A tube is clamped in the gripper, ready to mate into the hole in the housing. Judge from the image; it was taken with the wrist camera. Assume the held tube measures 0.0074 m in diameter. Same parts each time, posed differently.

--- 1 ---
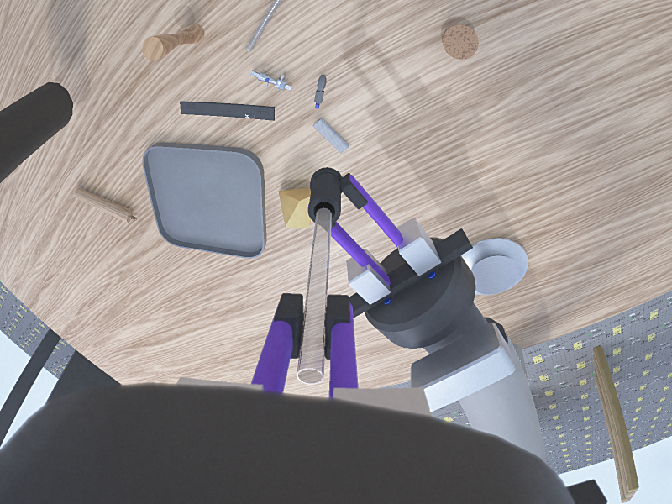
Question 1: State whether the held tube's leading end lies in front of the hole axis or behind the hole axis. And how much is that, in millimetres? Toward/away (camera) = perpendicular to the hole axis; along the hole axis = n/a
0.0 mm

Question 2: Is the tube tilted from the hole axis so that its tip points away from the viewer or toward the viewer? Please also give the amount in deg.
0 deg

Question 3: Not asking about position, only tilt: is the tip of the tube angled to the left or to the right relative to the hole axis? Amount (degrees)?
0 deg
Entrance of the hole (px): [324, 211]
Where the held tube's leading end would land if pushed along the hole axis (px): [324, 211]

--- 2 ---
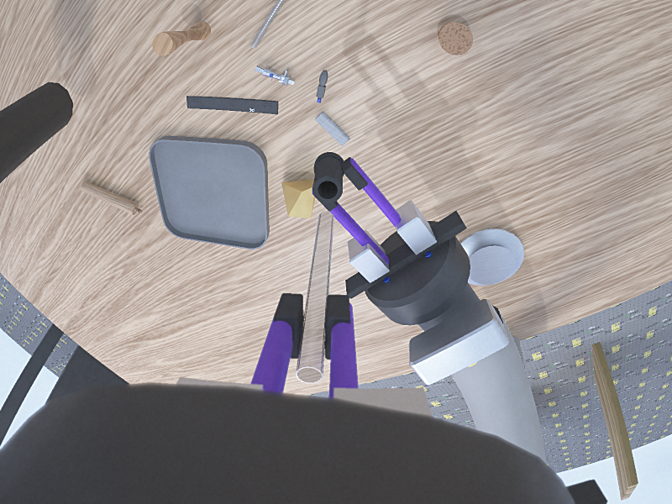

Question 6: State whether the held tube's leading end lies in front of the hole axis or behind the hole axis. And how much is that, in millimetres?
4.4 mm behind

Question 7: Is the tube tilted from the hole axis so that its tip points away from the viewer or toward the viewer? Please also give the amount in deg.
1 deg away

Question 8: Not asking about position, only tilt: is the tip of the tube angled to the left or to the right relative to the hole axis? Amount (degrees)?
1 deg right
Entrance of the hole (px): [327, 190]
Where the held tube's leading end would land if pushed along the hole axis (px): [327, 197]

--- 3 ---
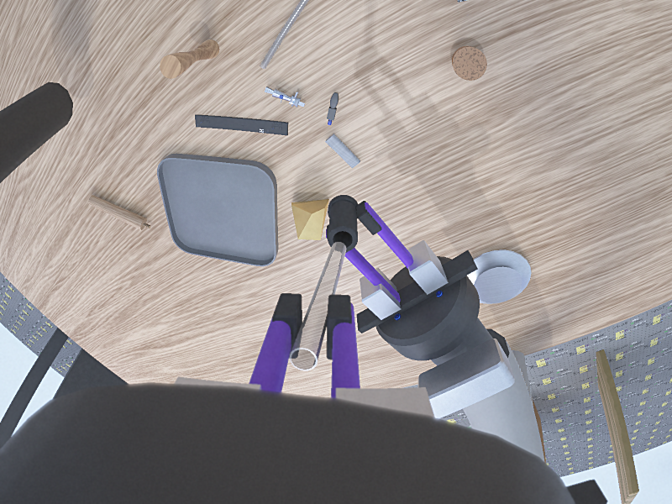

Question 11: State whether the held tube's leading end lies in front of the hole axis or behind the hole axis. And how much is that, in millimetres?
2.4 mm in front

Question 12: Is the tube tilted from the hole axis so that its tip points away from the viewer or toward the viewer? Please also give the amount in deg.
15 deg away

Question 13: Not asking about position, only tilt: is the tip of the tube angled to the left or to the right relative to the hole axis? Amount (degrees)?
5 deg right
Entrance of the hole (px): [342, 239]
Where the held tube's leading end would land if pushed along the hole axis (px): [339, 235]

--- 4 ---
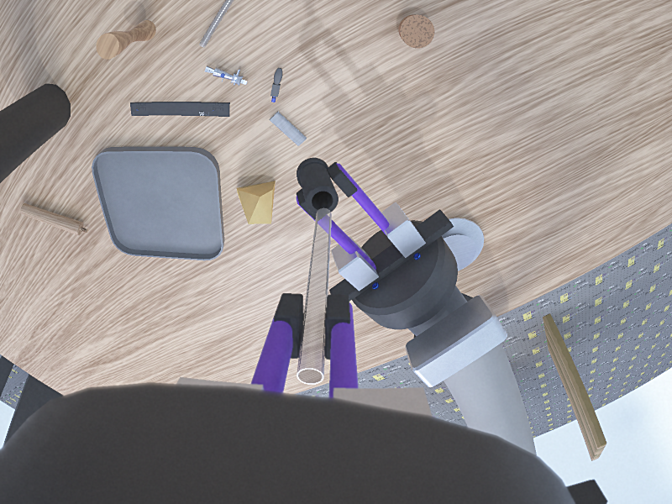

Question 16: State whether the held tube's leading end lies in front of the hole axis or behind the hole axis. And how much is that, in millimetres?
4.4 mm behind

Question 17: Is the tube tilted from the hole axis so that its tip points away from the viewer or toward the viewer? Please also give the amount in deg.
4 deg away

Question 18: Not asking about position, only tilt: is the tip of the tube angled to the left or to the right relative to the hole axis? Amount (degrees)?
10 deg right
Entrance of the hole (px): [322, 200]
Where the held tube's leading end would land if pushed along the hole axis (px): [322, 209]
